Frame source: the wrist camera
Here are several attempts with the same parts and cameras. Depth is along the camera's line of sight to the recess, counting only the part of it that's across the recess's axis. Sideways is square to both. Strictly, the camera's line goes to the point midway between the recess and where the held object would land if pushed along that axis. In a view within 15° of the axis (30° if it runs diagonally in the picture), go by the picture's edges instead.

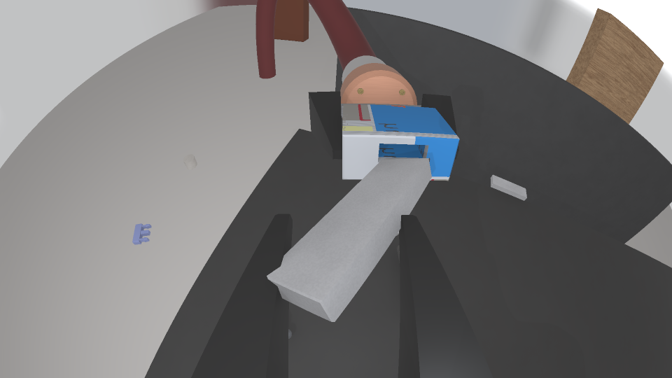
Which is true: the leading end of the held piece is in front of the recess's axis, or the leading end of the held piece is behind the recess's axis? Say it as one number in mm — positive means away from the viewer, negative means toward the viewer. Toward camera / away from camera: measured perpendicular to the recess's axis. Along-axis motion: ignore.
2
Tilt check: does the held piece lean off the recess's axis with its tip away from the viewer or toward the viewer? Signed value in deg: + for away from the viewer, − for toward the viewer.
15.0

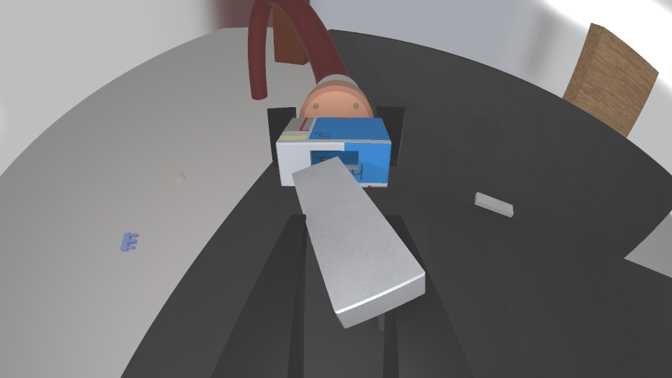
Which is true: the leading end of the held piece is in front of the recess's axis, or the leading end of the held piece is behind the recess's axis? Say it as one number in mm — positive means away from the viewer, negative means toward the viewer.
4
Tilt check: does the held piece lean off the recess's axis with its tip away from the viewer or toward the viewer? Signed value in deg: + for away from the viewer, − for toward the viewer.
7.4

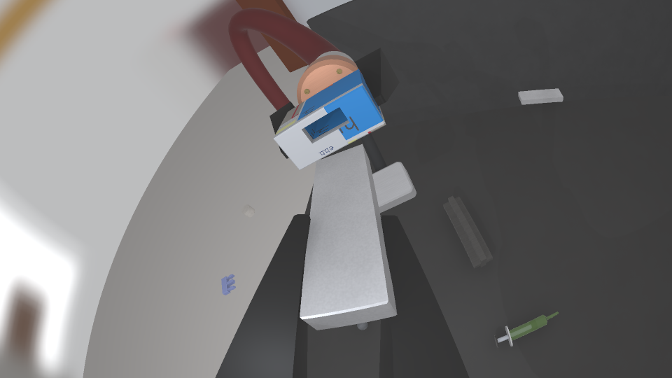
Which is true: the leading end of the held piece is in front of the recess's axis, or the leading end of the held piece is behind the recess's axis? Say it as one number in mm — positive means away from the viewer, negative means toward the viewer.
7
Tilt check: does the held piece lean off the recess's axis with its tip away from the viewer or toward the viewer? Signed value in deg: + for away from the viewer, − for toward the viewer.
1.1

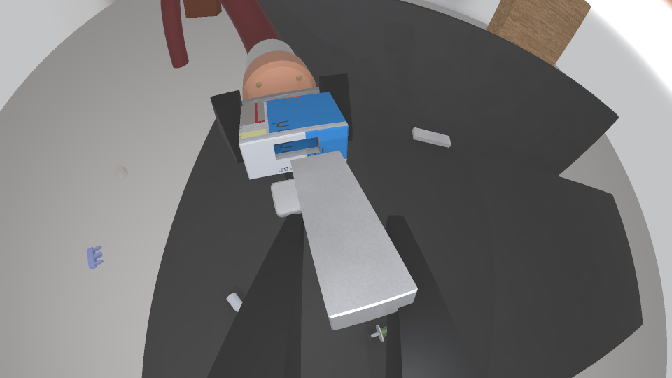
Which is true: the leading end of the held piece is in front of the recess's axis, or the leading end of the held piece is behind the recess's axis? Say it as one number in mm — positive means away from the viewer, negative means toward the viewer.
-3
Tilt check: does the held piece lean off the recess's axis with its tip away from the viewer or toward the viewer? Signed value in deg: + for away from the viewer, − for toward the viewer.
11.2

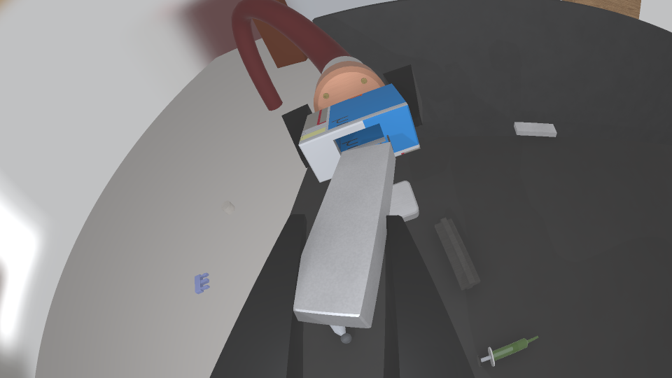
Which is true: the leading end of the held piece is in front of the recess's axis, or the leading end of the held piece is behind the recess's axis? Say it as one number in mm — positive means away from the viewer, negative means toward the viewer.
3
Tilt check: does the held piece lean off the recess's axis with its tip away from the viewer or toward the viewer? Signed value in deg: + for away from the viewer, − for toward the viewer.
-2.3

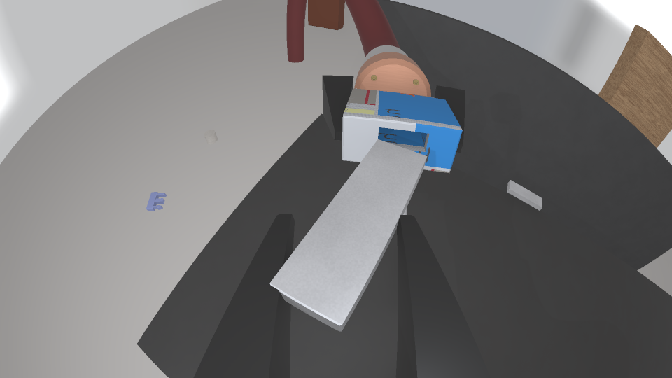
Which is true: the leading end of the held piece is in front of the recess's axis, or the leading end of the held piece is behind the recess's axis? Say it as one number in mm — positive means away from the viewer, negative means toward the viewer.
2
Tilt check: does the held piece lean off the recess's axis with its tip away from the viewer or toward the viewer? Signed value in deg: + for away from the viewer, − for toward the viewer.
-1.8
